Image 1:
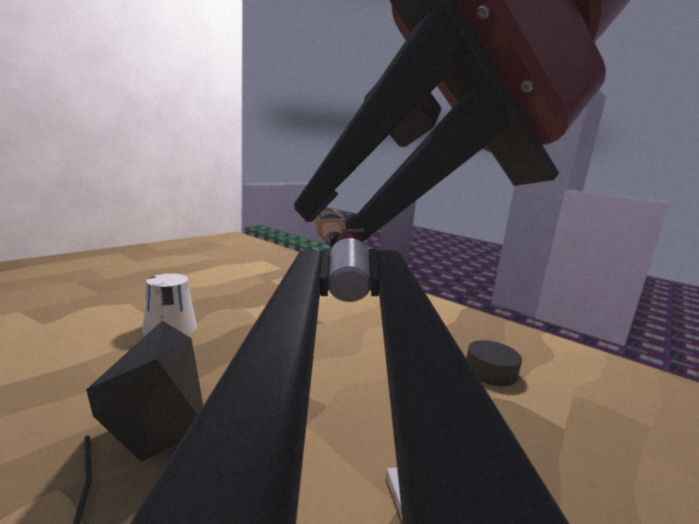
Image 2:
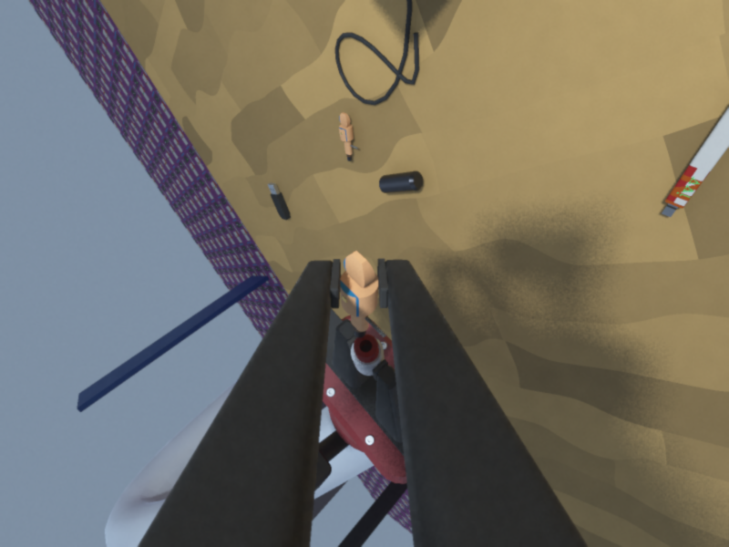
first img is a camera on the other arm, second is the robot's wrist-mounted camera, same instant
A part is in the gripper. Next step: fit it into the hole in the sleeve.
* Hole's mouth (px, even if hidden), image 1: x=349, y=242
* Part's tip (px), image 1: x=336, y=242
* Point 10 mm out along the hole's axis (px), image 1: x=349, y=228
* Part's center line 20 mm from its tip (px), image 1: x=330, y=227
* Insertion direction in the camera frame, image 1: [0.00, 0.51, -0.86]
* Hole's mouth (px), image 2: x=365, y=346
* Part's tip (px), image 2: x=359, y=332
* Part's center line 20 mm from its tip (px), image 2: x=359, y=298
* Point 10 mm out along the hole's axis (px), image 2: x=364, y=338
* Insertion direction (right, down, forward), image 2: [0.06, 0.40, 0.92]
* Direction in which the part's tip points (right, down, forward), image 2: [0.00, 0.60, 0.80]
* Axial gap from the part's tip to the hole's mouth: 2.1 mm
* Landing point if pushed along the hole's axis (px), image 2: x=360, y=334
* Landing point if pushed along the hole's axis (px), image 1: x=336, y=245
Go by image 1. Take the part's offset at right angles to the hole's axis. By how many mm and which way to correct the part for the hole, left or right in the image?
4.1 mm right
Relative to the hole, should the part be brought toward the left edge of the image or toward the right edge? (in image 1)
It should be brought toward the right edge.
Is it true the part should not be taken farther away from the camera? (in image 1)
Yes
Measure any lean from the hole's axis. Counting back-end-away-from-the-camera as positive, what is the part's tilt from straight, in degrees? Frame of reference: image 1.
11.8 degrees
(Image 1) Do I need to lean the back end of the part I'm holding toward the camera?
Yes.
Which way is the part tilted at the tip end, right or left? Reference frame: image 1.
Right
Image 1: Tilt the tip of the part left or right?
Left
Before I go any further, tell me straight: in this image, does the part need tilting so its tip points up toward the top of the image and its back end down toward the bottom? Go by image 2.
Yes
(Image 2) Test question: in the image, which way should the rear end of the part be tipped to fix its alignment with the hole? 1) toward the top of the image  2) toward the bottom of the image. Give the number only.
2
